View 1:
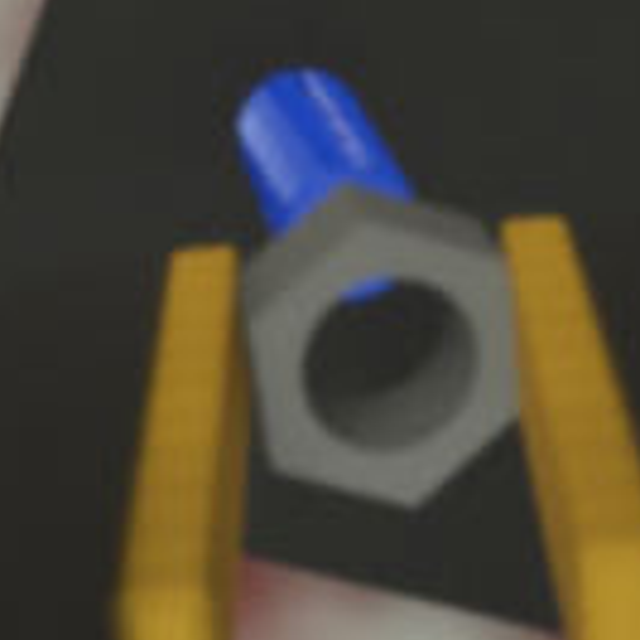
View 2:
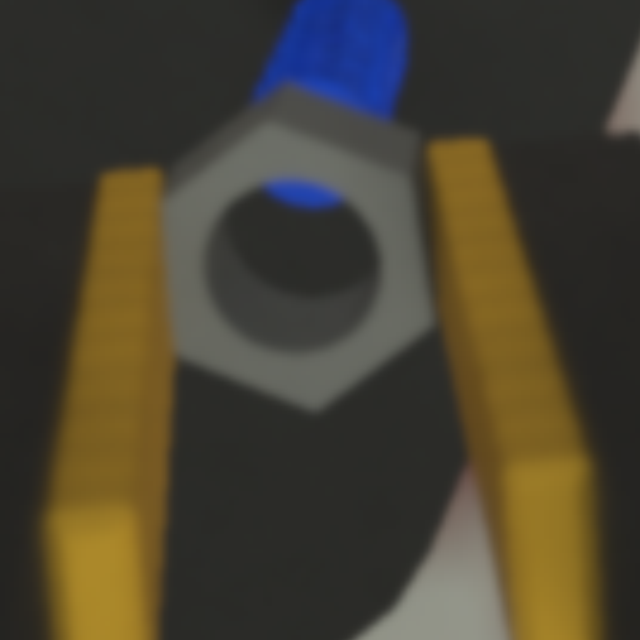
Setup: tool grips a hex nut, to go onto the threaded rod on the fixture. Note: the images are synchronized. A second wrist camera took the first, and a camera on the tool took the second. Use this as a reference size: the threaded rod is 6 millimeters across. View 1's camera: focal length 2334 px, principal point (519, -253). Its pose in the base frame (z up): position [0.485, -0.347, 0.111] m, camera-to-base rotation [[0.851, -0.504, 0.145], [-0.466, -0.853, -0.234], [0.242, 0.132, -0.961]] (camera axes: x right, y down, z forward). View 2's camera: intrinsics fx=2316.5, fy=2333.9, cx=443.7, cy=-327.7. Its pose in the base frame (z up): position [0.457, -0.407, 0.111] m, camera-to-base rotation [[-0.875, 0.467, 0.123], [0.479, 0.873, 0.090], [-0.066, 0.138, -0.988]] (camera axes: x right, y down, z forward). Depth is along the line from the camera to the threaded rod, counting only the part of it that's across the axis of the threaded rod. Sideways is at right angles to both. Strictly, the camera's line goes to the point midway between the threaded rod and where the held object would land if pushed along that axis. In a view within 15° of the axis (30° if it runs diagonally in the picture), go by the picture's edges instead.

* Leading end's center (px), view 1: (365, 314)
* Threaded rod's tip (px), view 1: (352, 233)
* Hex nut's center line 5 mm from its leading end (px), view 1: (390, 364)
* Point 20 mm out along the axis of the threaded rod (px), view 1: (454, 429)
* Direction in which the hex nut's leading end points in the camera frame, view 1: [-0.24, -0.13, 0.96]
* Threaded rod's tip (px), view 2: (310, 142)
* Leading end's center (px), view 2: (309, 215)
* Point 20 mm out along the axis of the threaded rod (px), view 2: (238, 342)
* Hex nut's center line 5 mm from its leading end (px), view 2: (292, 266)
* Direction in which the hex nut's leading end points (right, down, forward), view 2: [0.07, -0.14, 0.99]
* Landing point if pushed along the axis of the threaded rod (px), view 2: (334, 139)
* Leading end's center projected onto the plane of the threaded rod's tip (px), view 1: (328, 238)
